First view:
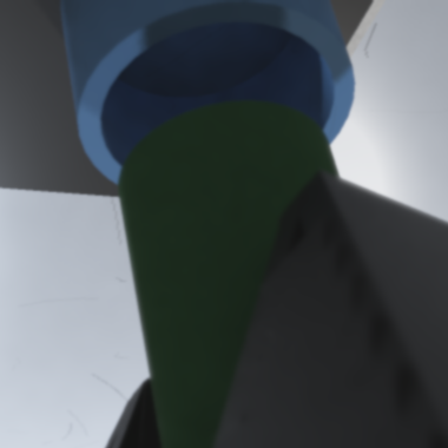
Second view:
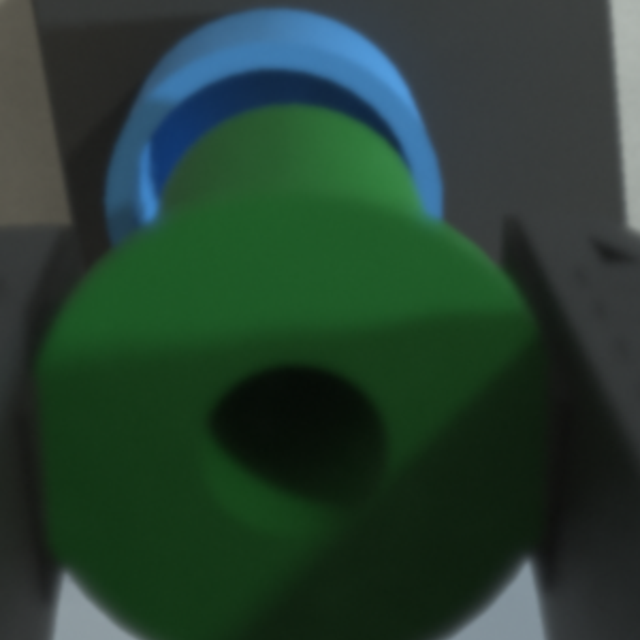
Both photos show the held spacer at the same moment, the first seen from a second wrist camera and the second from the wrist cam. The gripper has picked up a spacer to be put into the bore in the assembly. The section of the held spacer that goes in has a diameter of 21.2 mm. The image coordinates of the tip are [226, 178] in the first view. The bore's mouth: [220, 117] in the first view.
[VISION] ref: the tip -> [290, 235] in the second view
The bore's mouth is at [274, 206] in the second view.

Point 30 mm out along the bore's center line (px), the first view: [286, 384]
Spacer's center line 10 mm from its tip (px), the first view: [247, 263]
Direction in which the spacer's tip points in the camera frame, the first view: [-0.22, -0.88, 0.41]
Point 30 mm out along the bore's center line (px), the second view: [271, 370]
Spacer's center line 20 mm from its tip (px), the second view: [292, 347]
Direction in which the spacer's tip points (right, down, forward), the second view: [-0.01, -0.22, 0.98]
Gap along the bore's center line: 6.8 mm
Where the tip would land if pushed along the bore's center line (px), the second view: [289, 207]
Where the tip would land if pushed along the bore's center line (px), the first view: [213, 125]
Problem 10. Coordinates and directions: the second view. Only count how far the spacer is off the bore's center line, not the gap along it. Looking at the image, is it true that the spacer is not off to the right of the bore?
No
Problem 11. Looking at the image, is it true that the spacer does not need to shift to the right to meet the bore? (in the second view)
Yes
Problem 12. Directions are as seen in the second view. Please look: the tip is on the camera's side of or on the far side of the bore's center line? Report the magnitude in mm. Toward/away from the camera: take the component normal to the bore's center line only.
0.1 mm to the far side
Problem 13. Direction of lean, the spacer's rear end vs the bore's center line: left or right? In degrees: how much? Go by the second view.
0.0°
